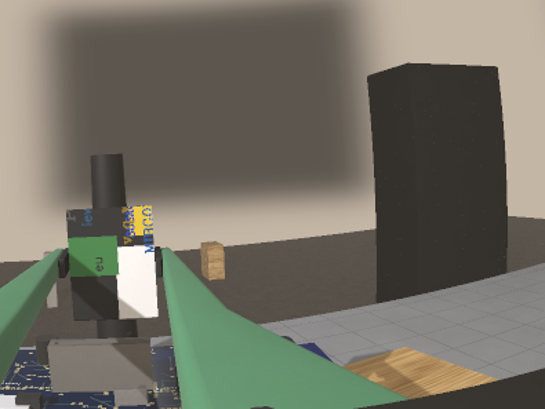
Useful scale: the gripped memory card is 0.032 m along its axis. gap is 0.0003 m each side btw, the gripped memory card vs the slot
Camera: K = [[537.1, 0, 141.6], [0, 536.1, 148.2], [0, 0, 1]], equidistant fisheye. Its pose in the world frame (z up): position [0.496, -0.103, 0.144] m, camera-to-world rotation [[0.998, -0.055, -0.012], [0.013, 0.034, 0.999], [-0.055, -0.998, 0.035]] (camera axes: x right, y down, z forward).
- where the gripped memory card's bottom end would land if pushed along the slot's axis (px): (116, 332)
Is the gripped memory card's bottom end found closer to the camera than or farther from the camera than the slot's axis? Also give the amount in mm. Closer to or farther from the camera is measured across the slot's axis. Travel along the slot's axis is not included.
7 mm farther
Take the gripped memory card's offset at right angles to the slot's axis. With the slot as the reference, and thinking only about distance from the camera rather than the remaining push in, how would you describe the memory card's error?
Further from the camera than the target
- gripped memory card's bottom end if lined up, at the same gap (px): (98, 327)
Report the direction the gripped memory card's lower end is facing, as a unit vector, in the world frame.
[0.00, -0.03, -1.00]
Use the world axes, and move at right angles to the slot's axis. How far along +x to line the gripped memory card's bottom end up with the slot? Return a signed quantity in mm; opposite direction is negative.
-4
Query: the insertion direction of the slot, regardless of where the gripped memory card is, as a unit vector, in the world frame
[0.00, 0.00, -1.00]
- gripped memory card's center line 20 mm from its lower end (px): (111, 250)
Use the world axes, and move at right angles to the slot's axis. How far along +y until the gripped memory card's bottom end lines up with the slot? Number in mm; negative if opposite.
-8
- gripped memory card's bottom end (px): (115, 318)
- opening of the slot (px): (99, 341)
